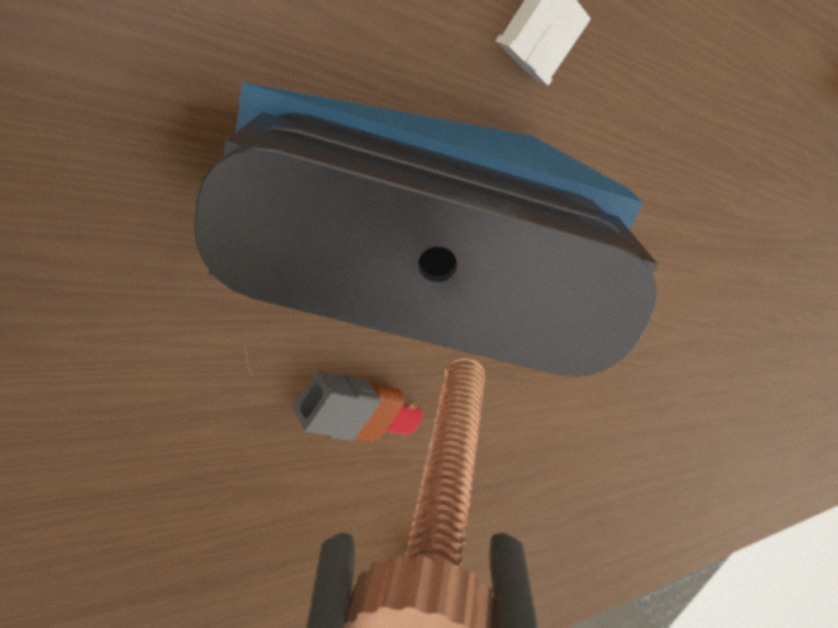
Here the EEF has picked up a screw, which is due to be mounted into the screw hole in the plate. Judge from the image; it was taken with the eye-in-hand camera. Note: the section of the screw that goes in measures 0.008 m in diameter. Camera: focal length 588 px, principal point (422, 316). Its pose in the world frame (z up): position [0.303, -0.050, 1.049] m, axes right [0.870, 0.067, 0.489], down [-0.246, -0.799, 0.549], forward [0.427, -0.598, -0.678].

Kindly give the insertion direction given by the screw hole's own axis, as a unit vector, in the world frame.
[0.49, -0.13, -0.86]
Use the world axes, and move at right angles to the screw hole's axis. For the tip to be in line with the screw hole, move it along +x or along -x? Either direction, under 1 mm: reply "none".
-x
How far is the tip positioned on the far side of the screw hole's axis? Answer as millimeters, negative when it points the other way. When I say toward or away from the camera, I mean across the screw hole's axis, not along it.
14
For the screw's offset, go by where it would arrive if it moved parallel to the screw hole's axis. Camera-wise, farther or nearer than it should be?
Farther
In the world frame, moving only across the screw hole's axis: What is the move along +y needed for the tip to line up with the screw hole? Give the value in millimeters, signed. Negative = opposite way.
13
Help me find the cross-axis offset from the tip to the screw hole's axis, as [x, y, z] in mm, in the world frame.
[-4.6, 13.2, -4.6]
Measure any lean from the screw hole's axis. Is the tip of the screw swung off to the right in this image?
Yes.
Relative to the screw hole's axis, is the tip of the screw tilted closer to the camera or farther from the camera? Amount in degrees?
Closer, 1°
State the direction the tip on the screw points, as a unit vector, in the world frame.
[0.63, -0.08, -0.77]
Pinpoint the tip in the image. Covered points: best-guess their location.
(465, 372)
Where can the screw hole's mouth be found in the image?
(437, 264)
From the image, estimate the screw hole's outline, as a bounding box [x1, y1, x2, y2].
[418, 246, 457, 282]
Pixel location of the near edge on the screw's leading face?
(464, 357)
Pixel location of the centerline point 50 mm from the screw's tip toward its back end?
(426, 604)
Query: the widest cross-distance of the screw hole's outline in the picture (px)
39 px
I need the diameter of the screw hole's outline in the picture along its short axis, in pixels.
36 px
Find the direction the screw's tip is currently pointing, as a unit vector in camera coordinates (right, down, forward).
[0.16, -0.52, 0.84]
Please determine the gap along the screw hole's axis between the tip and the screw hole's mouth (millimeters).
22 mm
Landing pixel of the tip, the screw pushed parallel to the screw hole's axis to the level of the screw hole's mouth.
(459, 318)
